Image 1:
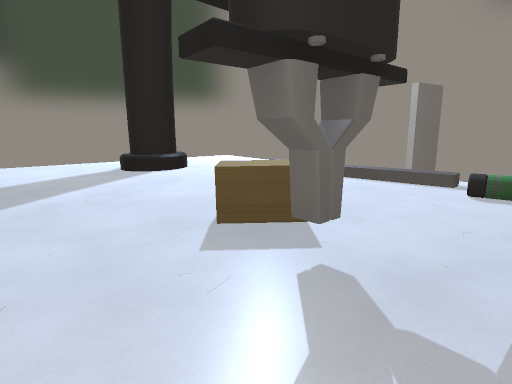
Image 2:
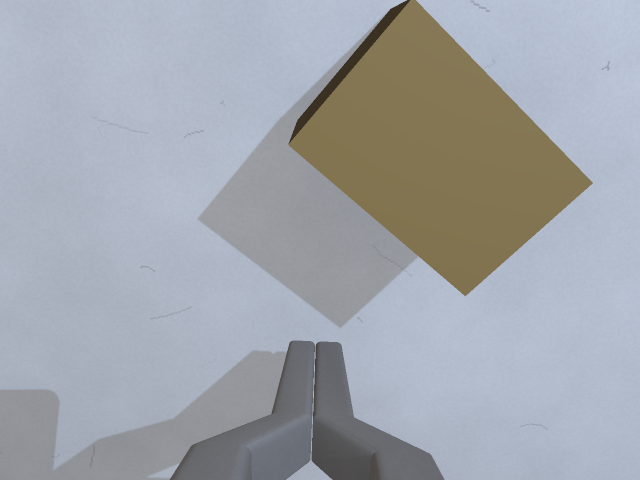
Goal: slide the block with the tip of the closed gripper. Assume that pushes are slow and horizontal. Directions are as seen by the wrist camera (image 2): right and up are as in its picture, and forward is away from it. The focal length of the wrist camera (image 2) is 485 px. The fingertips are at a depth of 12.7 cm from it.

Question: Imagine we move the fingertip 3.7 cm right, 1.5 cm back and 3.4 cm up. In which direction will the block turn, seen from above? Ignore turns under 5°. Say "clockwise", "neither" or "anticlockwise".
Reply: anticlockwise

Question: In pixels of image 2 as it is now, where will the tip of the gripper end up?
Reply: (474, 232)

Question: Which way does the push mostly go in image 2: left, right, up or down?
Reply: right
